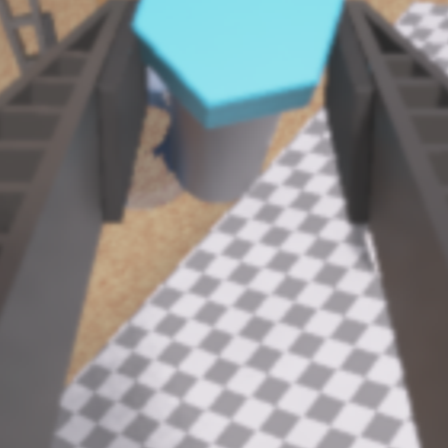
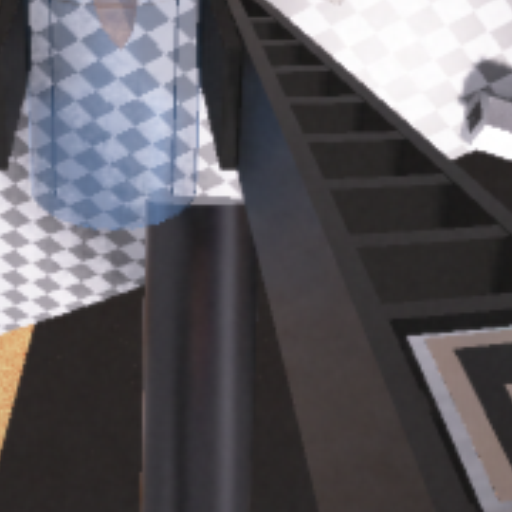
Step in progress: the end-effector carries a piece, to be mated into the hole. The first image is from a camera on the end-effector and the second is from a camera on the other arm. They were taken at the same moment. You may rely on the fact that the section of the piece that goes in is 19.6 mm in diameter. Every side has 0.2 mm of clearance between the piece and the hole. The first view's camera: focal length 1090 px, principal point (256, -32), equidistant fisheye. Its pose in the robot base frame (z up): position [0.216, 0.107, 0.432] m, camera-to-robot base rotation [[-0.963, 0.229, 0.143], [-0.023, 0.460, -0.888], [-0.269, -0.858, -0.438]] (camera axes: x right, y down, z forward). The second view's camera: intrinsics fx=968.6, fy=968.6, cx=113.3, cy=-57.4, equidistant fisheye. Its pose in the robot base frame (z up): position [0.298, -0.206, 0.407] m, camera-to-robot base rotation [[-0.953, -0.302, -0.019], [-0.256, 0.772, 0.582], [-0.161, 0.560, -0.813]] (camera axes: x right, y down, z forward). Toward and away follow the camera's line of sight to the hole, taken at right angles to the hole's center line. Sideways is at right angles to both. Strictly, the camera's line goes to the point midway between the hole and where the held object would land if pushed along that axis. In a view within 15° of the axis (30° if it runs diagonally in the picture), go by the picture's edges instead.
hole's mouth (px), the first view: (141, 150)
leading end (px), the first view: (216, 159)
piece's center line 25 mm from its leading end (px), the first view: (220, 133)
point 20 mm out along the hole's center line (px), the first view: (149, 173)
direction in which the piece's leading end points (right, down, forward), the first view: [-0.07, 0.37, 0.93]
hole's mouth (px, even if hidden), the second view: (113, 186)
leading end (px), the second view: (202, 200)
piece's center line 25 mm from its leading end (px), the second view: (199, 340)
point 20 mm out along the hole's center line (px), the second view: (113, 282)
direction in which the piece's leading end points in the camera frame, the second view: [0.01, -0.98, 0.19]
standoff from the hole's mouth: 5.4 mm
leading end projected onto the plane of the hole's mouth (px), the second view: (203, 173)
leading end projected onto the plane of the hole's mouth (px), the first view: (213, 153)

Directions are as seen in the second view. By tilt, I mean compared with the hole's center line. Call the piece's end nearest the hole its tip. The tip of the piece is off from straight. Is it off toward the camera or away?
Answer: away

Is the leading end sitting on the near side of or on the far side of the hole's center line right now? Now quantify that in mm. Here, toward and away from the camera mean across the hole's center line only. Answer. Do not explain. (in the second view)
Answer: 5.0 mm to the far side

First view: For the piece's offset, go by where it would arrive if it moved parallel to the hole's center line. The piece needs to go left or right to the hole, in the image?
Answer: Left
